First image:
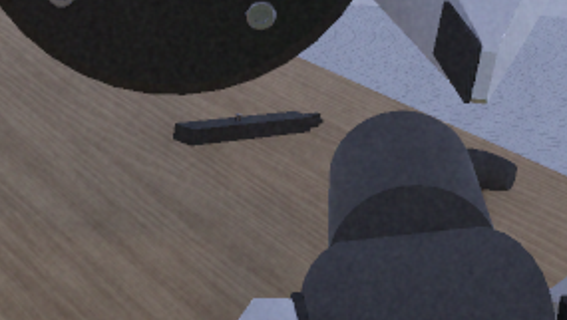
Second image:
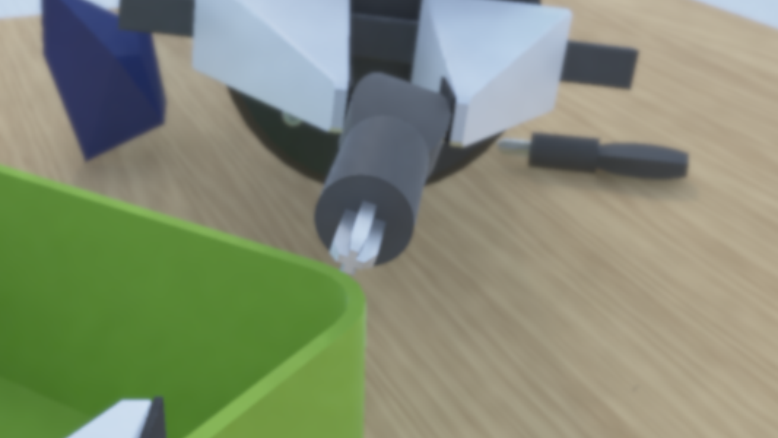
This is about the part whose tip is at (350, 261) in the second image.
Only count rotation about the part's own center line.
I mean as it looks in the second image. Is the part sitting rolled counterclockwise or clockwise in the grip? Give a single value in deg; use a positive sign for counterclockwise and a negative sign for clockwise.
-9.7
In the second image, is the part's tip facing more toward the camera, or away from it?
toward
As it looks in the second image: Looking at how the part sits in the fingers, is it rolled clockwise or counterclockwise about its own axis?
clockwise
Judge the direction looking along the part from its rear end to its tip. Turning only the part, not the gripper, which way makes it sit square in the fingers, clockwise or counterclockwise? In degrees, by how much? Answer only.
9.7° clockwise
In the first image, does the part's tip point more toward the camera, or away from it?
away
